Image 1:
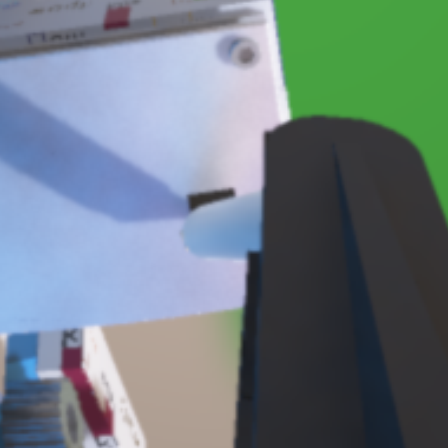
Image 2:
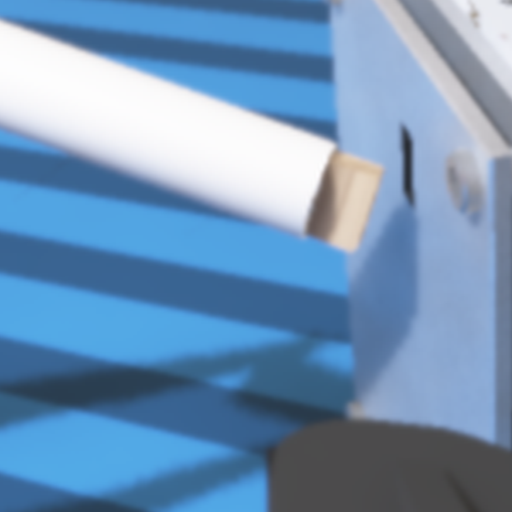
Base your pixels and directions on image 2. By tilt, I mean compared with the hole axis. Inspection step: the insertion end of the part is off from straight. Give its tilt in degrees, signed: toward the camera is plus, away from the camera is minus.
18°

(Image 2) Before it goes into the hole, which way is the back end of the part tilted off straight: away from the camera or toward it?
The back end is tilted 18° away from the camera.

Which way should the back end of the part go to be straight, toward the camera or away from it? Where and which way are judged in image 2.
Toward the camera, by 18°.

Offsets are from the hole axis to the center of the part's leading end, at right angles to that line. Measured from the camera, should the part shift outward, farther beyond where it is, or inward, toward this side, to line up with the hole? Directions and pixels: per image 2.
Outward

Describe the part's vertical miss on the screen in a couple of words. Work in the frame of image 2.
Too far down

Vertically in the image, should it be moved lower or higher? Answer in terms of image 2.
Higher

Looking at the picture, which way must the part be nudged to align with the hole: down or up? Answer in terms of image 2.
Up

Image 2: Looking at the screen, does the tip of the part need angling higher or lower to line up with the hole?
Higher

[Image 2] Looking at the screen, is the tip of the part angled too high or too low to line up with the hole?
Too low

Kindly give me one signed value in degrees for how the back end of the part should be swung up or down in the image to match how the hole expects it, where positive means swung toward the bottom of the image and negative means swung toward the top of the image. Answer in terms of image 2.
+30°
